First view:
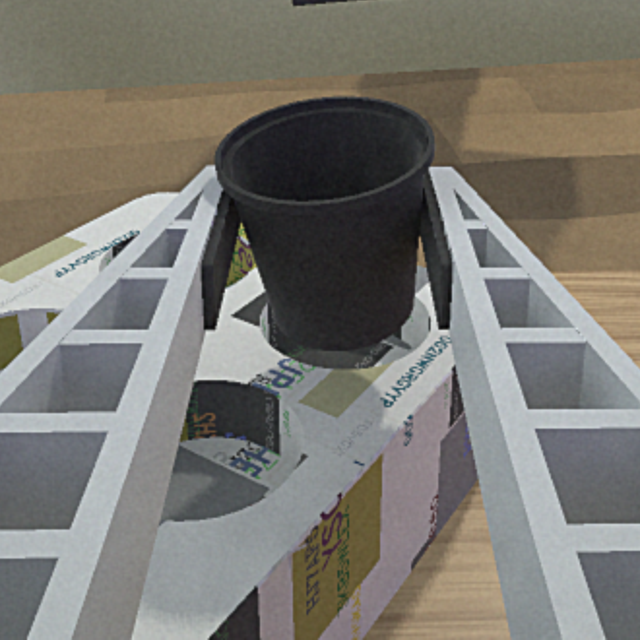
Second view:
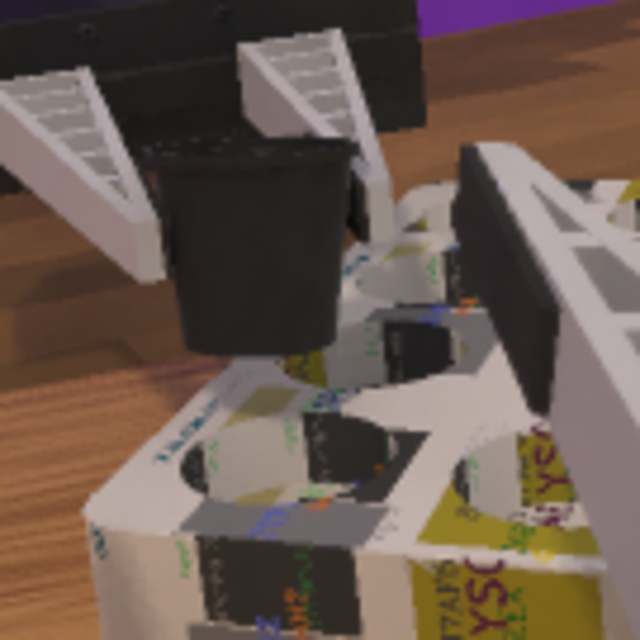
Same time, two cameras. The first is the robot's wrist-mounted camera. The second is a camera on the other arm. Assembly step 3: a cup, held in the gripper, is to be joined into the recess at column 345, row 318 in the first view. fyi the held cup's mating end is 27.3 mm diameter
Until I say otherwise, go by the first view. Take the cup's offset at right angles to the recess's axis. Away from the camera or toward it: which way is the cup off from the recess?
toward
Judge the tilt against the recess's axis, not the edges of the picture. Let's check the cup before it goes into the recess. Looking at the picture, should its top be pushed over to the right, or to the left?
Right
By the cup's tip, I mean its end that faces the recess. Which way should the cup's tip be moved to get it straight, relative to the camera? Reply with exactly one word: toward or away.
toward
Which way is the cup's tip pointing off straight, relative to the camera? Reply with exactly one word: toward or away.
away
